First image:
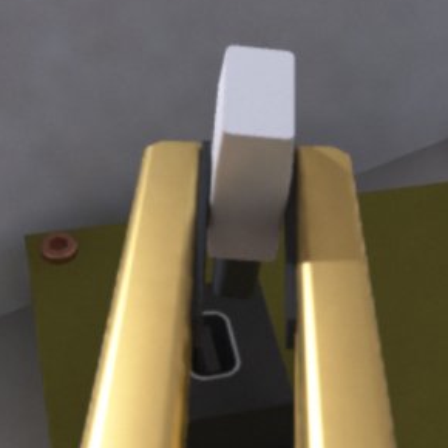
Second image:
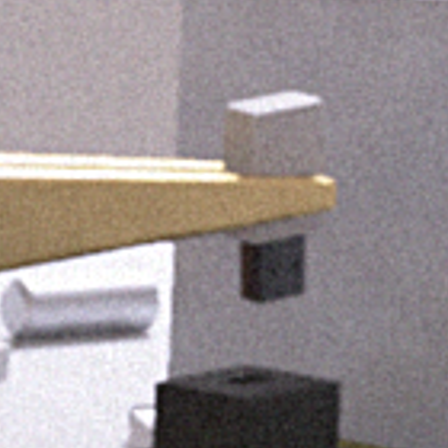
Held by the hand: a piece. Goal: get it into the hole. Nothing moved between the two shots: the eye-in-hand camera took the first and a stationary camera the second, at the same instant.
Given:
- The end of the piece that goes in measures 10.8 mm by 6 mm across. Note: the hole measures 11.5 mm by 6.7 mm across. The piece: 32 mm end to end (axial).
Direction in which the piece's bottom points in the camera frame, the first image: [-0.16, 0.59, 0.79]
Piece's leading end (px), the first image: (234, 266)
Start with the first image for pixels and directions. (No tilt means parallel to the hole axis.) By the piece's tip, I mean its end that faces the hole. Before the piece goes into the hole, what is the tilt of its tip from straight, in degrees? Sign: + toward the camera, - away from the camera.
-7°
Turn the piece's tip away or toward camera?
toward
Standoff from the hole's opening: 14.8 mm
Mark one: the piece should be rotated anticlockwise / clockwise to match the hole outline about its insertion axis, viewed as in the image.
anticlockwise
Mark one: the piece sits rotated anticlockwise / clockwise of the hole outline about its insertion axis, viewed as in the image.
clockwise
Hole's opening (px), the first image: (208, 344)
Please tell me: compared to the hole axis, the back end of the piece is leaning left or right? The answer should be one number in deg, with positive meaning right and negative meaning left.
4
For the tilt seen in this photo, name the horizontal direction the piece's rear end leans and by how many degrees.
Right, 4°
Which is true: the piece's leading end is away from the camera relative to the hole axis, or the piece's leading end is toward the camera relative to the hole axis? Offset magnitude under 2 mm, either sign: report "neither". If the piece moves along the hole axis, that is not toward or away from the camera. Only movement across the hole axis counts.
neither
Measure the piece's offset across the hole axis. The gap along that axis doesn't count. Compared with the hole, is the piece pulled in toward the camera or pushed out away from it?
Pushed out
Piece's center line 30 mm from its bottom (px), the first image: (257, 106)
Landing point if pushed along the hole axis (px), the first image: (233, 338)
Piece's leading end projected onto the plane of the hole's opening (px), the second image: (268, 383)
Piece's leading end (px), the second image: (272, 295)
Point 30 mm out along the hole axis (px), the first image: (206, 187)
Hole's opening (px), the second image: (248, 380)
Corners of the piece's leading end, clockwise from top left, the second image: (234, 297), (286, 285), (310, 293), (258, 305)
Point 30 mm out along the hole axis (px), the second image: (256, 201)
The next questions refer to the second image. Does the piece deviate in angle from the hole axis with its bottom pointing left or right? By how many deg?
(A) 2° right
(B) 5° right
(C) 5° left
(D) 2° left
A
